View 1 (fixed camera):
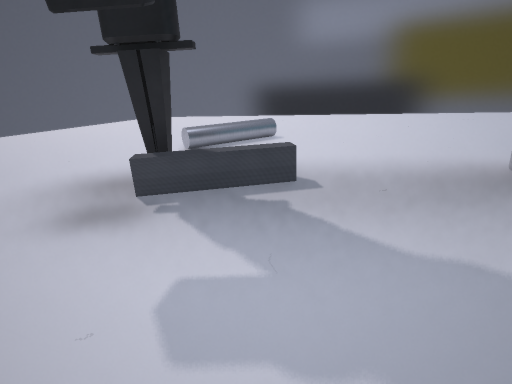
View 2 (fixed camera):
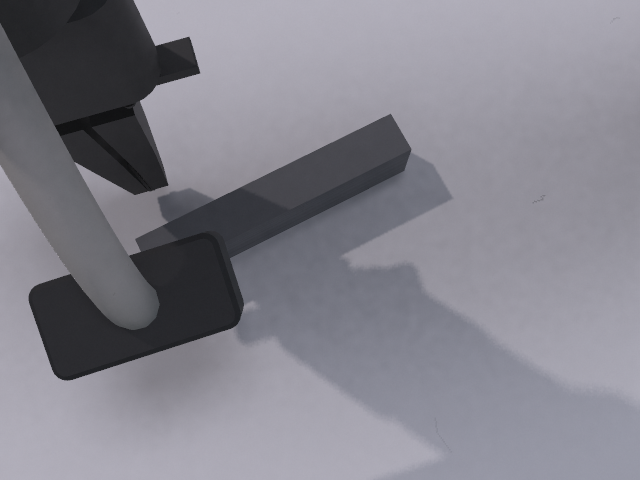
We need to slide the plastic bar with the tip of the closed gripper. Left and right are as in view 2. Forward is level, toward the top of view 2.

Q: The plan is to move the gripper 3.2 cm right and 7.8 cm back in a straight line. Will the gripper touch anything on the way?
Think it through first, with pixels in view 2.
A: Path of the gripper's tip: (150, 181) to (209, 340)
Height above the table: 1.3 cm to 1.3 cm
After 2.2 cm, a finger hits the plastic bar at (180, 217).
Answer: Yes
